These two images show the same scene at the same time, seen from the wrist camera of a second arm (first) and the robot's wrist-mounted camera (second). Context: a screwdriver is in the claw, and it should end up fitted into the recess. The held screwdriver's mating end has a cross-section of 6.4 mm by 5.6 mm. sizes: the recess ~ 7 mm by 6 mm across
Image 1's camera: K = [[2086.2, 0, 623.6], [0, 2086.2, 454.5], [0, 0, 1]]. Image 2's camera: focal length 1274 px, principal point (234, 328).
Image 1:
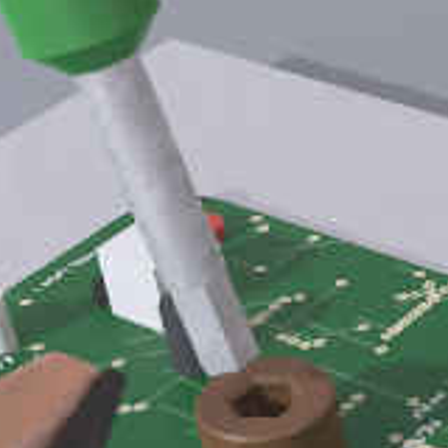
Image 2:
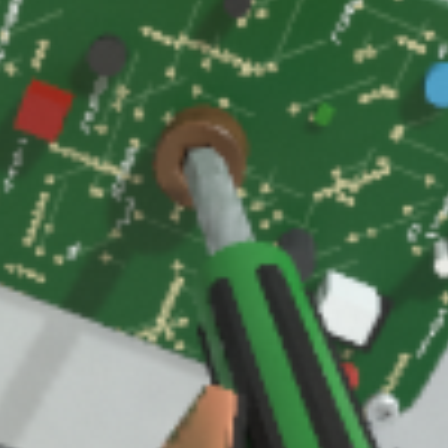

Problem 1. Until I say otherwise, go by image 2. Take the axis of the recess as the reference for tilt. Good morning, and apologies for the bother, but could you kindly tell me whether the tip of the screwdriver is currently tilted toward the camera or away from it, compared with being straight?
Toward
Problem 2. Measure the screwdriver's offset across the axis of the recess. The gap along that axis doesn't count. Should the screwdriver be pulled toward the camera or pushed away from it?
pushed
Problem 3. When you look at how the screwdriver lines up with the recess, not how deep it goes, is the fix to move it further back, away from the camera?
Yes
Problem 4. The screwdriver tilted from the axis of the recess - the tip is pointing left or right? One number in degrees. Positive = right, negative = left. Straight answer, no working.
-14.6
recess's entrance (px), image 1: (264, 395)
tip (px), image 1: (232, 363)
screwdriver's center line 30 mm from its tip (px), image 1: (115, 87)
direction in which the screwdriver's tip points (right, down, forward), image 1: [0.27, 0.84, 0.47]
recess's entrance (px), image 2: (198, 167)
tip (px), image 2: (203, 163)
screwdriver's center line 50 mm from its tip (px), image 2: (267, 348)
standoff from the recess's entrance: 6 mm
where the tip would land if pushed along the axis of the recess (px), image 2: (206, 150)
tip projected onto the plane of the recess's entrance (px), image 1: (243, 412)
